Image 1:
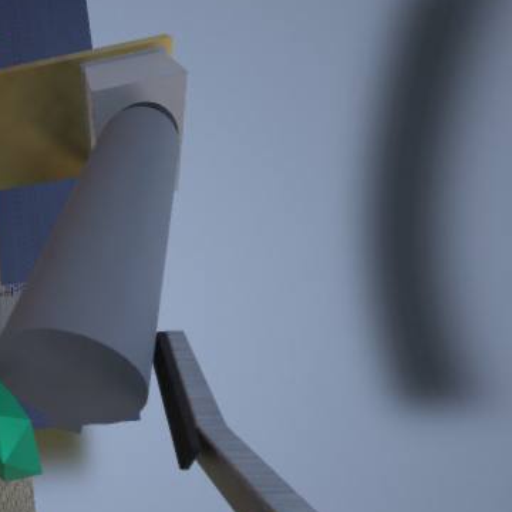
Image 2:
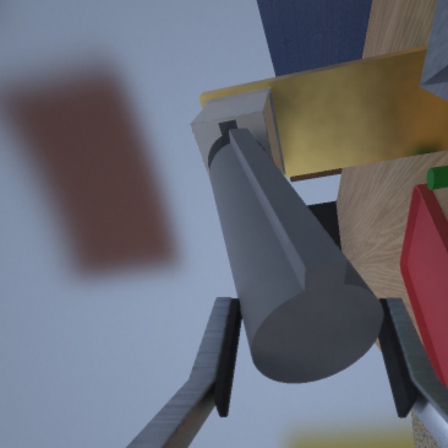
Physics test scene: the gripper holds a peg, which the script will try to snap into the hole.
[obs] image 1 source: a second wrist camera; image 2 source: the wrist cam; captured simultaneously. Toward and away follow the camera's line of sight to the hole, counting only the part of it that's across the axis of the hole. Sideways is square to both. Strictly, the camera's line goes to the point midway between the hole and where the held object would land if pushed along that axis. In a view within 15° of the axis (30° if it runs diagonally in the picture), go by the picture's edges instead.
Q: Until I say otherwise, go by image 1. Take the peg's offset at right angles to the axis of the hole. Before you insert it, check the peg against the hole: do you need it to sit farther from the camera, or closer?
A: Farther
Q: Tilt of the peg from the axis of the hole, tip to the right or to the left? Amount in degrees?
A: 15 degrees right
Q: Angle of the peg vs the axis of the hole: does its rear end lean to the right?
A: no
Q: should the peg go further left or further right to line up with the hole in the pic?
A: further right
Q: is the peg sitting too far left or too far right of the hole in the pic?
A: too far left
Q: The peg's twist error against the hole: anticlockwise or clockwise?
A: The twist error is clockwise.
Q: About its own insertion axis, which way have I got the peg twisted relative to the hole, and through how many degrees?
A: Clockwise, through 10 degrees.
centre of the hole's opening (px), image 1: (139, 145)
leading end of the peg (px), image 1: (136, 151)
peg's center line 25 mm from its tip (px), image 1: (129, 175)
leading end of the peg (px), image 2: (242, 176)
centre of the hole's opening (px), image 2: (239, 166)
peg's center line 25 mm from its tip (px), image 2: (249, 191)
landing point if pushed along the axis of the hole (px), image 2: (244, 168)
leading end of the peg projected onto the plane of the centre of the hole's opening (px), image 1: (132, 143)
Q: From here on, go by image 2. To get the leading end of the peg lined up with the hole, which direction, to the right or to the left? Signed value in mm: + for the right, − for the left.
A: -4
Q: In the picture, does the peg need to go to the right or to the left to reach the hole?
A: It needs to go to the left.
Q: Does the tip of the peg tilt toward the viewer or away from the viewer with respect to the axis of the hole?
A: away
